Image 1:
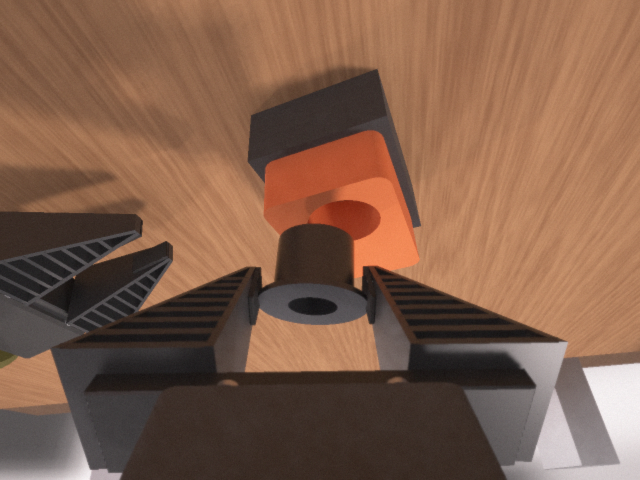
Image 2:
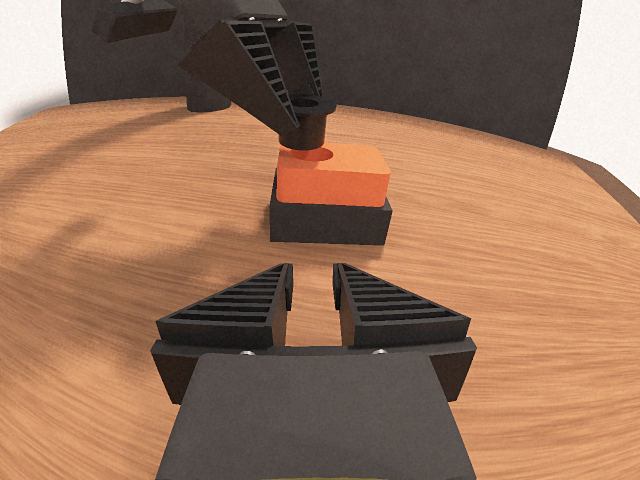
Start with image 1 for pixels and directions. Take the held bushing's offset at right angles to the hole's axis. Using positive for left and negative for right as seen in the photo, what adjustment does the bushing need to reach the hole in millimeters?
-11.4 mm
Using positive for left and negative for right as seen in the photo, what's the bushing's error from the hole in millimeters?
+11.4 mm
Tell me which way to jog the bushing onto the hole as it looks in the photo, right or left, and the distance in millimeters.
Right, 11.4 millimeters
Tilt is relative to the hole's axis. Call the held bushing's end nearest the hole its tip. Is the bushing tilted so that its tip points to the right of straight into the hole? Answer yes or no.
yes
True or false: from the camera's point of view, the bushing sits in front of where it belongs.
True
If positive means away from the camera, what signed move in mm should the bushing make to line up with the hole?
+4.2 mm
